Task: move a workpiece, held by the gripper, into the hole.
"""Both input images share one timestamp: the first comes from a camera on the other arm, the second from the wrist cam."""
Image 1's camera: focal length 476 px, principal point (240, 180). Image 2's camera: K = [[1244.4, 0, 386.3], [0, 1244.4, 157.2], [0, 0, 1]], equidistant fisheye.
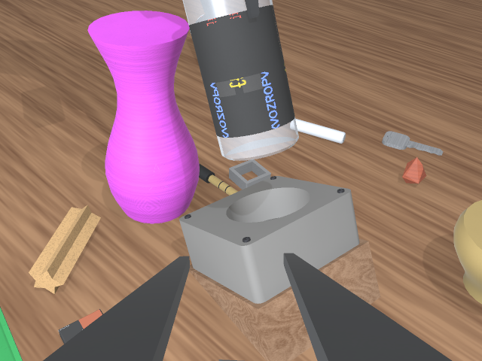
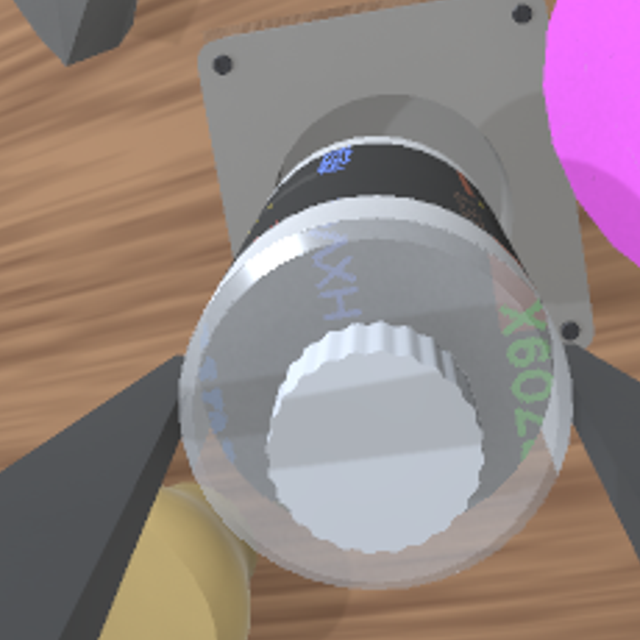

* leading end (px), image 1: (260, 148)
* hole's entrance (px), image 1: (267, 203)
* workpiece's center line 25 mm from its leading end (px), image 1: (251, 106)
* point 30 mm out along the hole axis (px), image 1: (257, 157)
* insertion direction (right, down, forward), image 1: [0.22, 0.93, 0.29]
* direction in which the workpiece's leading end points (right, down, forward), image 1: [0.22, 0.93, 0.31]
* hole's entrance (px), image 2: (392, 215)
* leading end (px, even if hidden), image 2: (377, 256)
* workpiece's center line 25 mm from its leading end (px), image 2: (377, 285)
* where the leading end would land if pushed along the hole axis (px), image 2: (376, 223)
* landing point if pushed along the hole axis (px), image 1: (273, 204)

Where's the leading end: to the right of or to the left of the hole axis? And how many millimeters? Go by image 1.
3 mm right

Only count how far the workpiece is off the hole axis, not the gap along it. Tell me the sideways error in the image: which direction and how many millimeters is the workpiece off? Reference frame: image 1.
Right, 3 mm

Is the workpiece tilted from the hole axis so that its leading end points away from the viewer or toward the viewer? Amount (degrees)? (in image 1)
0.8° away

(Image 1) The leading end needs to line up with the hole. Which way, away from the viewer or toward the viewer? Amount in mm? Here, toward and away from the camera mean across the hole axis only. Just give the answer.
3 mm away

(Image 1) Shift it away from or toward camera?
Away
